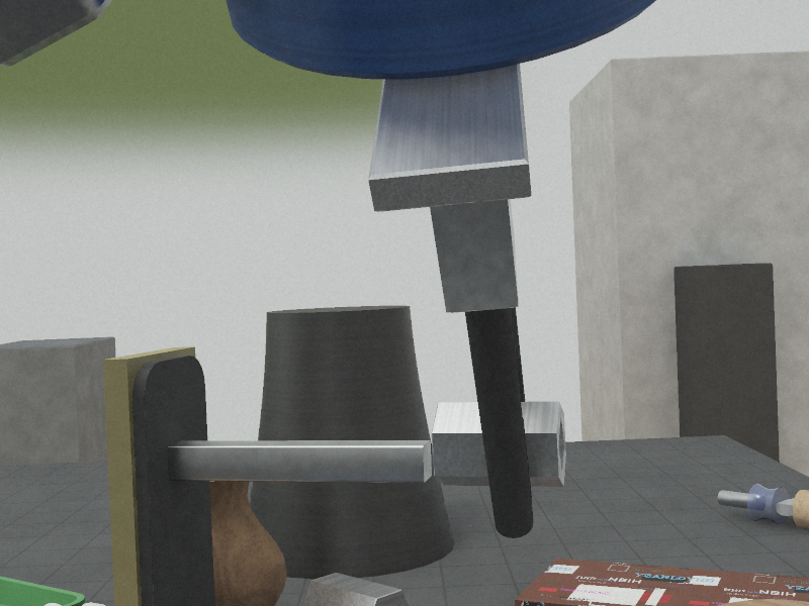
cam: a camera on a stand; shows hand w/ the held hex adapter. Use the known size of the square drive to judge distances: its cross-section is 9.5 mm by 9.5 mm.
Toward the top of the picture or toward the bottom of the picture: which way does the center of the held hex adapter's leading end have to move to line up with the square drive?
down
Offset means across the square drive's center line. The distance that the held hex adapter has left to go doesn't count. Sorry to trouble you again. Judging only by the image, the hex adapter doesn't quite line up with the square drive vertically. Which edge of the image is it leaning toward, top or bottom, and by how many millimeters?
Top, 4.3 mm
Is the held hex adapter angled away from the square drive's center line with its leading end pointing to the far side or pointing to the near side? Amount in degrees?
far side, 1 deg
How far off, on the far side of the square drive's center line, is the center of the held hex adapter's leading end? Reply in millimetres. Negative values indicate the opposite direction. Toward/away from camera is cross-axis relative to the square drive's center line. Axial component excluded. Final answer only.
-0.8
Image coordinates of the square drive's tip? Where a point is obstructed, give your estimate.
(427, 460)
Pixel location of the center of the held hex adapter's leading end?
(440, 444)
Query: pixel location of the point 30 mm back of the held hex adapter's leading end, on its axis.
(557, 444)
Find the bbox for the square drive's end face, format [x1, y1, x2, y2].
[422, 439, 431, 482]
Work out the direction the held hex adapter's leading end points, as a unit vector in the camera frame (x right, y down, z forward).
[-0.97, 0.03, 0.25]
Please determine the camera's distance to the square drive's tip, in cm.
27.2 cm
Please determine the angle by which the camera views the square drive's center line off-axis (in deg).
78 deg
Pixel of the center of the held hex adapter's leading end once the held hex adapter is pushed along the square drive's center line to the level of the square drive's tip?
(426, 444)
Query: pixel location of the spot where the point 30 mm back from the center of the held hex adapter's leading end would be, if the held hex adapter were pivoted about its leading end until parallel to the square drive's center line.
(557, 443)
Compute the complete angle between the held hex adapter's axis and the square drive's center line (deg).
1 deg
